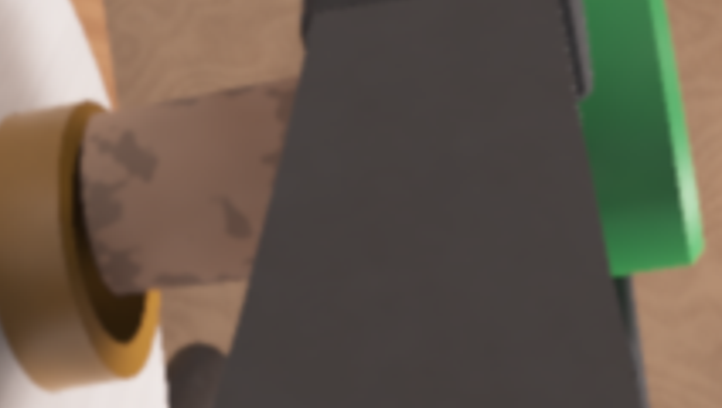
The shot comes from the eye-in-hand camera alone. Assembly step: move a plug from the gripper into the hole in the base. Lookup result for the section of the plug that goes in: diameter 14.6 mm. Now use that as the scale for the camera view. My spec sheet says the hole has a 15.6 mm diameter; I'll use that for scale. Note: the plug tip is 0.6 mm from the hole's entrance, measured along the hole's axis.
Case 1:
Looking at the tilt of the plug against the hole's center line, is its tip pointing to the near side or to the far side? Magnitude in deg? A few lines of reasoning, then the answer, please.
If it were straight, the plug would be seen about 71° from end-on
It's seen about 75° from end-on
Its back end leans 75 - 71 = 4° to the far side, so its tip points to the near side
Answer: near side, 4 degrees

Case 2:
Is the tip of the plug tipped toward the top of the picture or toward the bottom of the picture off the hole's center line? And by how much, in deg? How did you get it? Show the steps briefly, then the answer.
Tip at (110, 202)
30 mm back along its center line: (517, 143)
If it were straight, that would be at (512, 128)
The difference has a component of 14.8 px toward the bottom of the picture
At about 14.18 px/mm, that's 14.8 / 14.18 = 1.0 mm
Its back end leans asin(1.0 / 30) = 2° that way, so its tip points toward the top of the picture
Answer: up, 2 degrees
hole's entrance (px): (111, 237)
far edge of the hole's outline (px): (144, 231)
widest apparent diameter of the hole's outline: 214 px
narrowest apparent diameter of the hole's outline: 71 px
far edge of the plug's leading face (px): (133, 199)
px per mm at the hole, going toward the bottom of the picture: 13.8
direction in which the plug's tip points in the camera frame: [-0.98, 0.16, 0.10]
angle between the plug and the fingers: 90 degrees
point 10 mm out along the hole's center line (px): (242, 214)
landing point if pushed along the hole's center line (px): (102, 204)
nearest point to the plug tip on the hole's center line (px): (119, 236)
